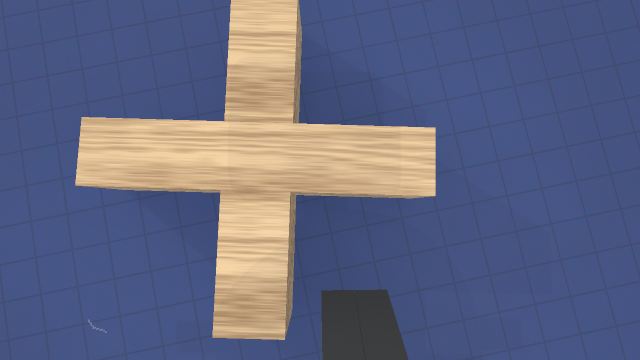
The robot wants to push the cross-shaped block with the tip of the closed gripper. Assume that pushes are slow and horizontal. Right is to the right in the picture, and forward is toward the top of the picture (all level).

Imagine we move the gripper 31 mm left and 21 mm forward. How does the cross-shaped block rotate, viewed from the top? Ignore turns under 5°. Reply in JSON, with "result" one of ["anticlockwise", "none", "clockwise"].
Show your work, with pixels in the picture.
The push goes from (352, 307) to (251, 239).
In the picture, it goes mostly left.
The center of mass is at (264, 162).
The push's line passes below the center of mass.
Pushing left, below the center of mass, turns it clockwise.
Answer: {"result": "clockwise"}

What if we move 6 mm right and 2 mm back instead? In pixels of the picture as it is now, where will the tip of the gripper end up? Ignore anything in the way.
(372, 316)

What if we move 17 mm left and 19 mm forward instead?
(298, 245)

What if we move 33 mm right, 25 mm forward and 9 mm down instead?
(446, 224)
